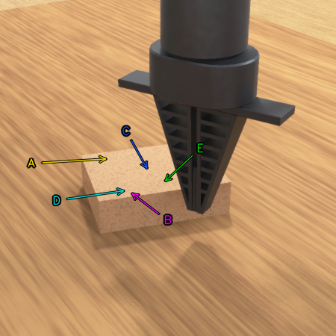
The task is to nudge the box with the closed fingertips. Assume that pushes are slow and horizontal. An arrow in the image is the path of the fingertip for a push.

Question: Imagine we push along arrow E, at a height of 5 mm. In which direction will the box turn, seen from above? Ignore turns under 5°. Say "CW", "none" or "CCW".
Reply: CW
